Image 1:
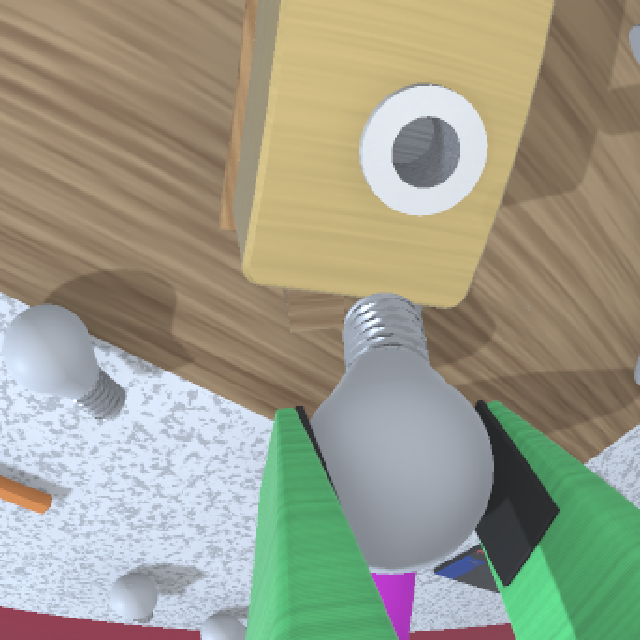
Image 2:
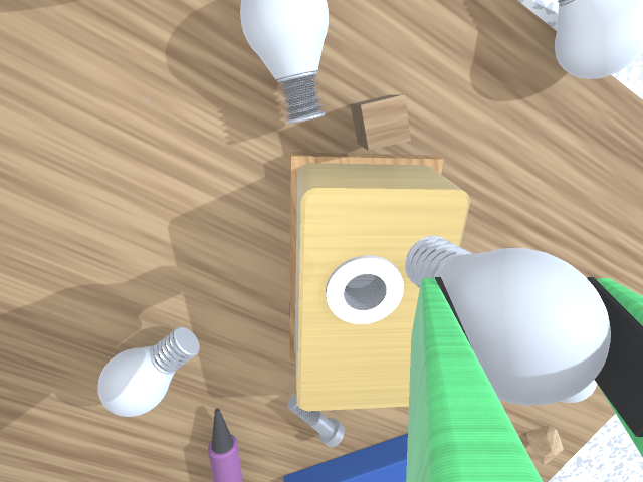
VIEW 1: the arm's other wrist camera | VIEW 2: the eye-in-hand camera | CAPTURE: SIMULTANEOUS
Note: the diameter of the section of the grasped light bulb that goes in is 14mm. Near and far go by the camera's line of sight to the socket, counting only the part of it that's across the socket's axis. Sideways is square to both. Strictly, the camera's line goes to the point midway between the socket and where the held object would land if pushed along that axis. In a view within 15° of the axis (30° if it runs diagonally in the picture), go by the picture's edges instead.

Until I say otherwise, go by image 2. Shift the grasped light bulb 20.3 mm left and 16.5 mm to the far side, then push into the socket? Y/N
No. Swing the grasped light bulb's rear end 11 degrees left, pivoting on its leading end. Then make that move, and guide it straight in.
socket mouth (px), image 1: (426, 153)
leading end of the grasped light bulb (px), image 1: (382, 322)
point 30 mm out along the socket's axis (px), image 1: (498, 223)
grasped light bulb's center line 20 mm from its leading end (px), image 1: (391, 412)
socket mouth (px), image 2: (365, 292)
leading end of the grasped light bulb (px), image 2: (428, 260)
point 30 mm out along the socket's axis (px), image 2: (387, 355)
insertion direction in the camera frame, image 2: [-0.09, -0.43, 0.90]
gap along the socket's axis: 22.6 mm
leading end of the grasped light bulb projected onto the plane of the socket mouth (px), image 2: (402, 225)
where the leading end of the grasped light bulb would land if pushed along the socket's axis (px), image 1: (352, 257)
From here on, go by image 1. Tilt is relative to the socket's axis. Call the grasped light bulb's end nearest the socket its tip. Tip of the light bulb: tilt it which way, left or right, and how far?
11° to the left
